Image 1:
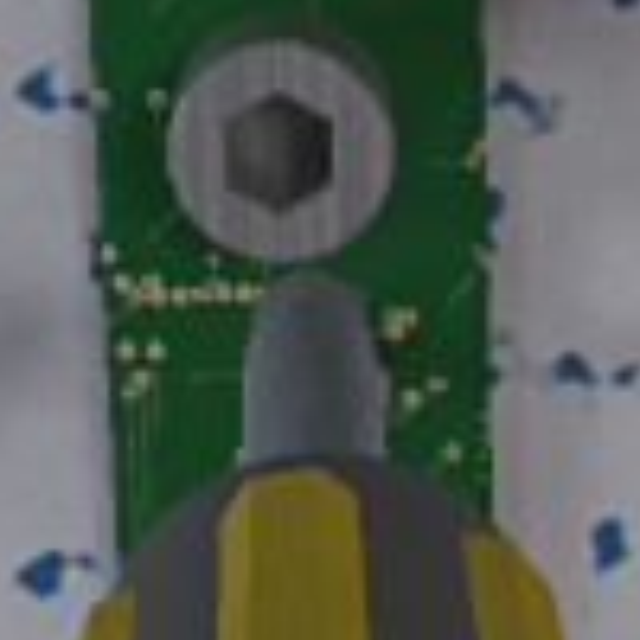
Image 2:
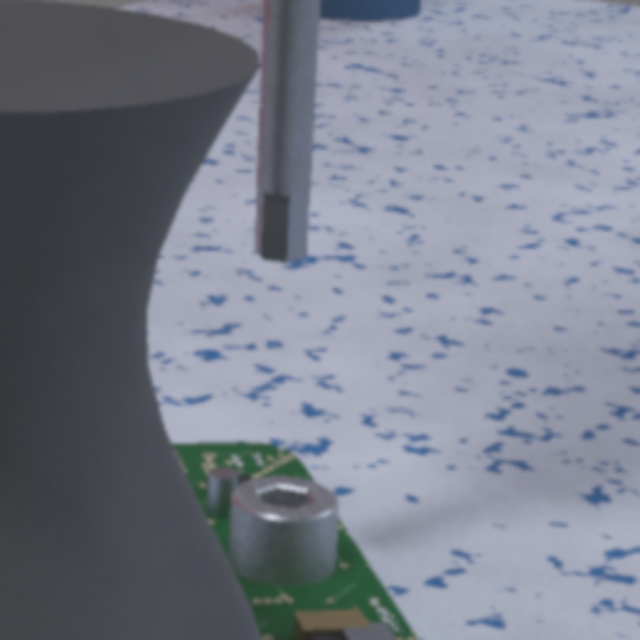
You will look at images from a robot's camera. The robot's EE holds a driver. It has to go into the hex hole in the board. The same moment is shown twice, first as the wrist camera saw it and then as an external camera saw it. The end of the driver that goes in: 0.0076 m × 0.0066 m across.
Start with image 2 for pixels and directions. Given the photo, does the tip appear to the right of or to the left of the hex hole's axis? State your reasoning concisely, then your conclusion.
Tip at [280, 255], hex hole at [285, 496]
Gap along the axis ≈ 35.0 mm
Pushed straight in, it lands at [267, 490]
Its miss has a component of 18.1 px to the left
Scale that way ≈ 7.06 px/mm
Offset = 18.1 / 7.06 = 2.6 mm
Final answer: Left
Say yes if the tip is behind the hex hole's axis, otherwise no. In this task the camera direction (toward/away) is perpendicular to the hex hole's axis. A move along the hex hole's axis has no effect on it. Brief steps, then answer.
Image 2: tip at [280, 255], hex hole at [285, 496]
Image 1: tip at [309, 325], hex hole at [281, 154]
Let g be the gap along the axis, d the offset away from image 2's camera, and s the offset to the right in image 2
s ≈ -2.6 mm
In image 2 it looks 32.8 mm out along the axis: 0.92 g + 0.39 d = 32.8
In image 1 it looks 10.0 mm out along the axis: 0.23 g + 0.96 d - 0.17 s = 10.0
Solving: g = 35.0 mm, d = 1.6 mm
Final answer: Yes
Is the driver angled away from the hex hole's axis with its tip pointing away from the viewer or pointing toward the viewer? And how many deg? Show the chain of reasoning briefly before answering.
Tip at [280, 255]
30 mm back along its center line: [290, 45]
If it were straight, that would be at [291, 43]
The difference has a component of 1.9 px toward the viewer
At about 1.39 px/mm, that's 1.9 / 1.39 = 1.4 mm
Its tail end leans asin(1.4 / 30) = 3° that way, so its tip points away from the viewer
Final answer: Away, 3°
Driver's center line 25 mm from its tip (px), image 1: [313, 431]
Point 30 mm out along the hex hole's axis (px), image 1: [274, 270]
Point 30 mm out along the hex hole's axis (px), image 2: [296, 294]
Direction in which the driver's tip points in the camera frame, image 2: [-0.02, 0.96, 0.27]
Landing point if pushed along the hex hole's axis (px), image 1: [313, 183]
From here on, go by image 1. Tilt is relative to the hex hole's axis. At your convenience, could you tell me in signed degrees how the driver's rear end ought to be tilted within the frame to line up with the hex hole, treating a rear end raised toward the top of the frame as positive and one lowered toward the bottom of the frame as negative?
-2°
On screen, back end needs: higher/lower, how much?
Lower, 2°
